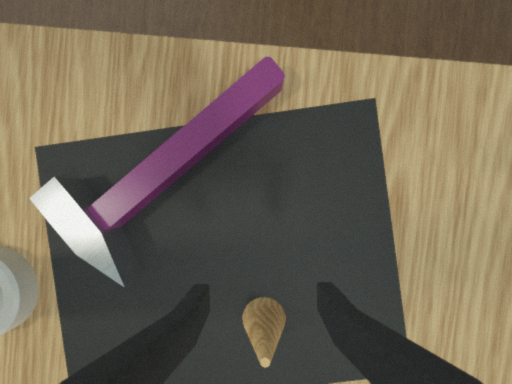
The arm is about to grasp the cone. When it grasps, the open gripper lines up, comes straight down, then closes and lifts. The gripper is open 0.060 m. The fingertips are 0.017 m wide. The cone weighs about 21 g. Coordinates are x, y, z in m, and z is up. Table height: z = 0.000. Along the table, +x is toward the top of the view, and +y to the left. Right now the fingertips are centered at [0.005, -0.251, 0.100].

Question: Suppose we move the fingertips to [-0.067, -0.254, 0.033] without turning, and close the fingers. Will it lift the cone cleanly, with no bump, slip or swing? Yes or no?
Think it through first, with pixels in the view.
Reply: Open fingertips: [231, 340] and [299, 339]
Their height above the table: 0.033 m
Way in: clear.
The fingers overlap it by 0.022 m from their tips.
Width at the pads: 0.021 m
Once gripped, the pads press on it about 20° from head-on.
Weight: about 21 g
Center of mass: [264, 329], 0.001 m horizontally from the middle of where it's gripped
The pads can hold that.
Answer: Yes

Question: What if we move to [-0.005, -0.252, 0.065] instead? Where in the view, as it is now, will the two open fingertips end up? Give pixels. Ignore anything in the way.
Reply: [223, 286] and [305, 285]

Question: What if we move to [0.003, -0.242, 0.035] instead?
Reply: [217, 262] and [286, 260]

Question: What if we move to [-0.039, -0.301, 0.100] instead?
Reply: [299, 376] and [408, 375]

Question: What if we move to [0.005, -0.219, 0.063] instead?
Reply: [179, 272] and [260, 271]

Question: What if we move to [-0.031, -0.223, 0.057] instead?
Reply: [188, 315] and [265, 314]

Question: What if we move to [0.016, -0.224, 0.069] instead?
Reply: [183, 259] and [267, 258]

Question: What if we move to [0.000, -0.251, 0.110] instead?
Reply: [206, 318] and [323, 317]

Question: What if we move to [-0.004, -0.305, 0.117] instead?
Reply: [315, 336] and [443, 335]
